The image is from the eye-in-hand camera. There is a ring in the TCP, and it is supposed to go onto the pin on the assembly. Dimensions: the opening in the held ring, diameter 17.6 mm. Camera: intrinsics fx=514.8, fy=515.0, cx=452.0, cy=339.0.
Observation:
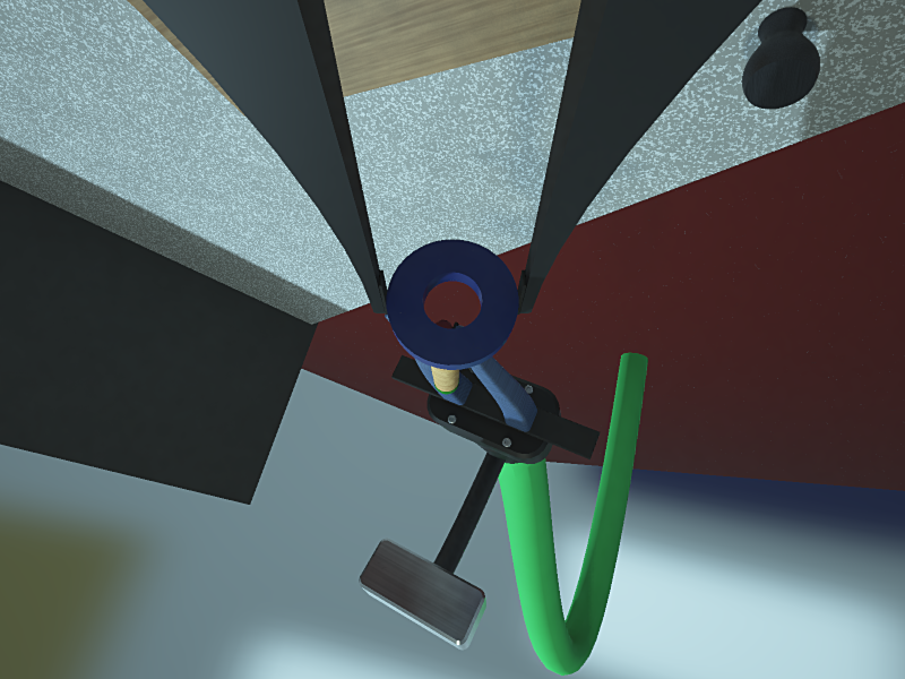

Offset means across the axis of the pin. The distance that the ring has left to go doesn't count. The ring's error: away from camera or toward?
Away from the camera.
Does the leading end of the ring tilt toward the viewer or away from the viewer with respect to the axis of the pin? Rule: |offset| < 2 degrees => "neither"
neither
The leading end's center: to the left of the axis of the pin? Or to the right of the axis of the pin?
Right
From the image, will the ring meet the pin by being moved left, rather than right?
Yes
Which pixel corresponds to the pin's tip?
[442, 328]
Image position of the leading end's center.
[452, 307]
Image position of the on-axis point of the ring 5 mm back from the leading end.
[452, 302]
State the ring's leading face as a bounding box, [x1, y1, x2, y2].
[389, 249, 515, 370]
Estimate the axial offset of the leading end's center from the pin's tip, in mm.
9.4
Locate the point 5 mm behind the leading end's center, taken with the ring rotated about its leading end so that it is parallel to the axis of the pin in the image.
[452, 302]
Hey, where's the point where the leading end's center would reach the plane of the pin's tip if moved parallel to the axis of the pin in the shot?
[452, 316]
